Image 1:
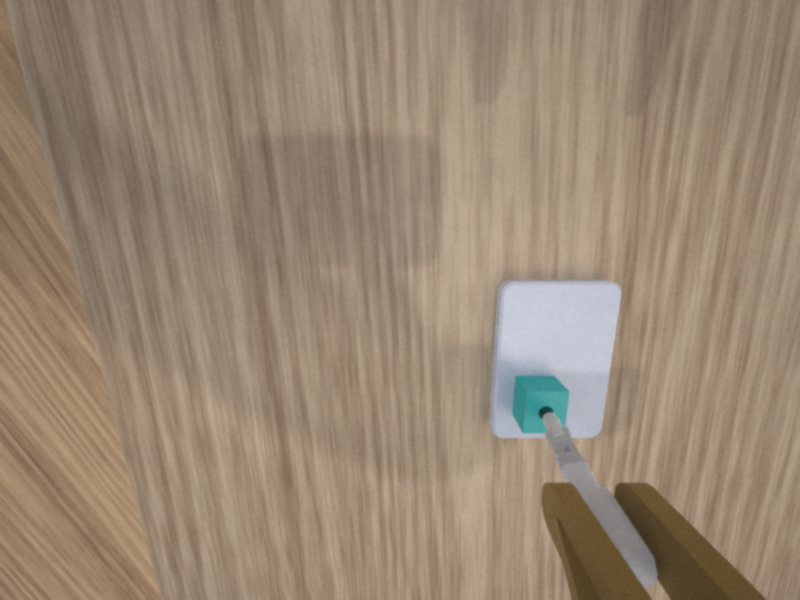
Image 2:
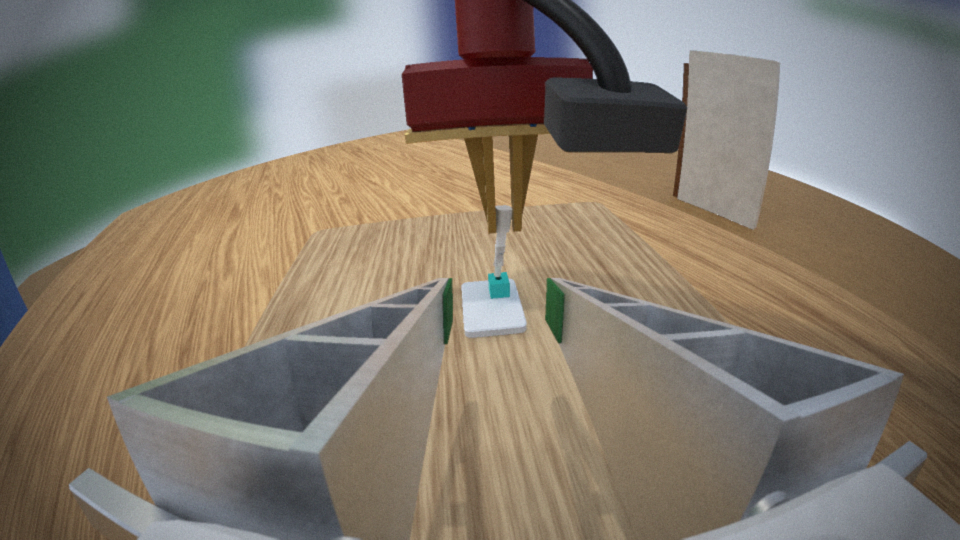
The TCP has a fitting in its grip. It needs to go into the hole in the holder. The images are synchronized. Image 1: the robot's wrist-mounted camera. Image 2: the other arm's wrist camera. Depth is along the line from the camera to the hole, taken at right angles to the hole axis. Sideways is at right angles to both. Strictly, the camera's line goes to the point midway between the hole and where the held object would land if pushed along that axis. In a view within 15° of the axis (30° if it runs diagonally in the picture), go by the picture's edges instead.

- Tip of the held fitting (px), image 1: (549, 418)
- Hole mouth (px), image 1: (545, 412)
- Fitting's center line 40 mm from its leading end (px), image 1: (603, 526)
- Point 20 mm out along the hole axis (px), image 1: (575, 453)
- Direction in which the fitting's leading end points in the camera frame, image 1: [0.12, -0.24, 0.96]
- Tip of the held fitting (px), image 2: (497, 275)
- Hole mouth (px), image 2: (498, 278)
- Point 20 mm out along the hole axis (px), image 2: (497, 252)
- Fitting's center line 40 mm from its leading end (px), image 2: (502, 221)
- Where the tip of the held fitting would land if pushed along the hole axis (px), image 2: (497, 277)
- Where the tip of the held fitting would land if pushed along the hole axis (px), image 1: (547, 415)

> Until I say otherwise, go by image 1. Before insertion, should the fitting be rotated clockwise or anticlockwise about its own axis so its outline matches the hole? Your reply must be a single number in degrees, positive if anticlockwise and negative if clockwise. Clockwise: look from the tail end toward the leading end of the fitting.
-18

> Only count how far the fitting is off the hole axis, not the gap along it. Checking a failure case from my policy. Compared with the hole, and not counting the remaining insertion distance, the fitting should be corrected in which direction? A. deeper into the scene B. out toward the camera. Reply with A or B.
B

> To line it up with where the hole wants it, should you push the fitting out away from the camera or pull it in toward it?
Pull in

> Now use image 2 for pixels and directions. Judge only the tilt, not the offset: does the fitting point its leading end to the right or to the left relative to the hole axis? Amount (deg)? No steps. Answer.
Left, 7 deg

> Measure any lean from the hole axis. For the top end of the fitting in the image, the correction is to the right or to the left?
left
